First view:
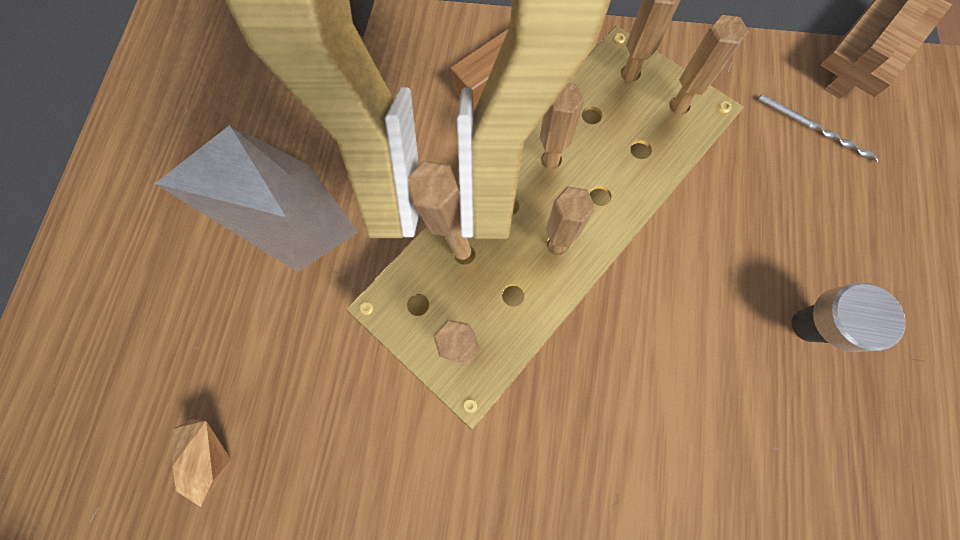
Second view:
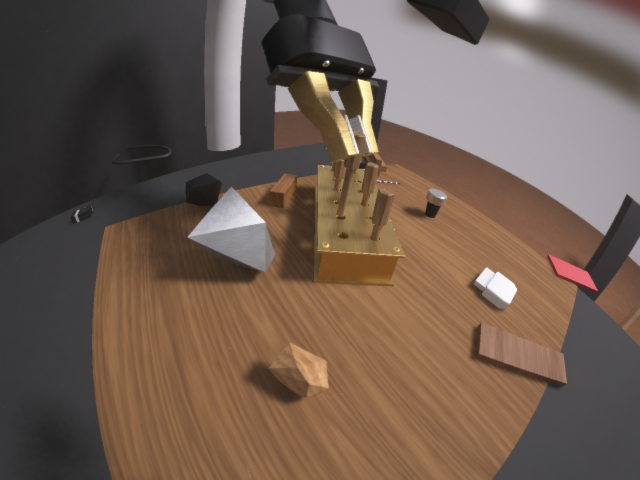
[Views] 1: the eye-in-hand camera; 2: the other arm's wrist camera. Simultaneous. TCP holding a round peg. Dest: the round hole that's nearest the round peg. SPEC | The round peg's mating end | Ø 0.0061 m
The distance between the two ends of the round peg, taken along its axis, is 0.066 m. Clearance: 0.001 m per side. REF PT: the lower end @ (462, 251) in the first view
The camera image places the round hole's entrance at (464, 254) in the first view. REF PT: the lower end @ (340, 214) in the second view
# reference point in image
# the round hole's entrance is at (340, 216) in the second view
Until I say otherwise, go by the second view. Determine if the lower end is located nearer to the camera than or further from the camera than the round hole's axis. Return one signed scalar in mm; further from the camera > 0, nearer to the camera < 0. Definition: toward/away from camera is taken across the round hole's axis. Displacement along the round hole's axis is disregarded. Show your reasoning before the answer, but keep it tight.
The second view: lower end at (340, 214), round hole at (340, 216)
The first view: lower end at (462, 251), round hole at (464, 254)
Let g be the gap along the axis, d the offset away from the second view's camera, and s the offset to the right in the second view
s ≈ -0.6 mm
In the second view it looks 2.0 mm out along the axis: 0.86 g + 0.52 d = 2.0
In the first view it looks -0.3 mm across the axis (right is positive): 0.93 d + 0.38 s = -0.3
Solving: g = 2.4 mm, d = -0.1 mm
=> -0.1
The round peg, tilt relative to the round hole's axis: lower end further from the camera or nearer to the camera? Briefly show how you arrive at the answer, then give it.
If it were straight, the round peg would be seen about 59° from end-on
It's seen about 57° from end-on
Its top leans 59 - 57 = 2° nearer to the camera, so its lower end points further from the camera
=> Further
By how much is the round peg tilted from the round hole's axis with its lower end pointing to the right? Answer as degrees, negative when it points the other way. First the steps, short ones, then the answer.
Lower end at (340, 214)
50 mm back along its center line: (353, 155)
If it were straight, that would be at (349, 153)
The difference has a component of 4.1 px to the right
At about 1.46 px/mm, that's 4.1 / 1.46 = 2.8 mm
Its top leans asin(2.8 / 50) = 3° that way, so its lower end points to the left
=> -3
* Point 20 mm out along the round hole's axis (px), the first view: (459, 236)
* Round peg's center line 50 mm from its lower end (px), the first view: (442, 208)
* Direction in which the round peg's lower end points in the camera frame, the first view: [0.06, 0.17, 0.98]
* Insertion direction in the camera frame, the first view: [0.05, 0.24, 0.97]
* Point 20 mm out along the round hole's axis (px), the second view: (344, 194)
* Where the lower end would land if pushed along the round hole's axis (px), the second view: (340, 216)
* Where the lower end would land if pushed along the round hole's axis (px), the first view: (463, 253)
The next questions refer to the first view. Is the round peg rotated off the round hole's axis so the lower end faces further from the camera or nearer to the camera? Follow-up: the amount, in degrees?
Further, 4°
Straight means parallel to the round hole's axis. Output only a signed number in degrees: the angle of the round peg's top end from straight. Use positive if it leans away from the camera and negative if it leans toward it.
-4
